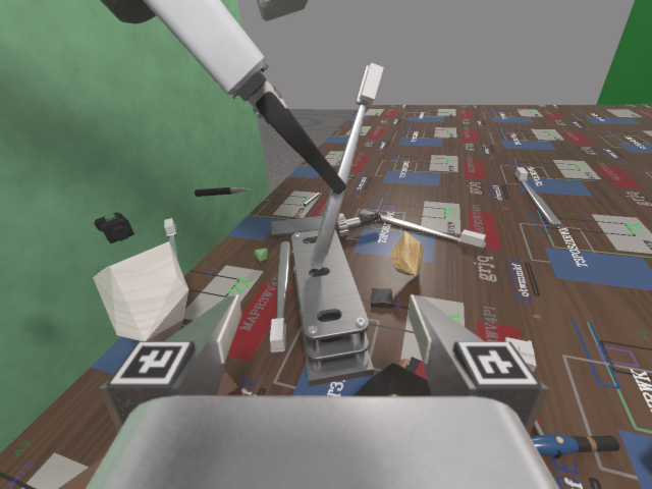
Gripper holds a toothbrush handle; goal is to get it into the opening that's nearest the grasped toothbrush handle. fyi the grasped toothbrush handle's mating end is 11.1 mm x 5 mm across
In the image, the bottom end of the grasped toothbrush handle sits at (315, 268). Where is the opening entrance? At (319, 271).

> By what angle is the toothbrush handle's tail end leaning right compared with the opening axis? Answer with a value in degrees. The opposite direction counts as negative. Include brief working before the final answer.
Bottom at (315, 268)
50 mm back along its center line: (334, 202)
If it were straight, that would be at (310, 207)
The difference has a component of 26.3 px right
At about 1.45 px/mm, that's 26.3 / 1.45 = 18.1 mm
Its tail end leans asin(18.1 / 50) = 21° that way, so its bottom points left
Answer: 21
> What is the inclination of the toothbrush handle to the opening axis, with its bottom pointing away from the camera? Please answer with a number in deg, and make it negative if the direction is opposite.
-26
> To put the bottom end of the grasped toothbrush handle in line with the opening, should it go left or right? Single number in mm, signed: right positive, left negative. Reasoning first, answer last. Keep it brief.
Bottom at (315, 268), opening at (319, 271)
Gap along the axis ≈ 4.1 mm
Pushed straight in, it lands at (316, 272)
Its miss has a component of 3.0 px left
Scale that way ≈ 1.34 px/mm
Offset = 3.0 / 1.34 = 2.2 mm
Answer: 2.2
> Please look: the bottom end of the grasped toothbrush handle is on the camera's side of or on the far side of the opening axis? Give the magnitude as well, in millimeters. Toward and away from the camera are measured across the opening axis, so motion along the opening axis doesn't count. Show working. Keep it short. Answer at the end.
Bottom at (315, 268), opening at (319, 271)
Gap along the axis ≈ 4.1 mm
Pushed straight in, it lands at (316, 272)
Its miss has a component of 0.5 px towards the camera
Scale that way ≈ 0.83 px/mm
Offset = 0.5 / 0.83 = 0.6 mm
Answer: 0.6 mm to the camera's side
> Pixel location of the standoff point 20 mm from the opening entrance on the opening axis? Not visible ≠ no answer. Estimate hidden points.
(317, 249)
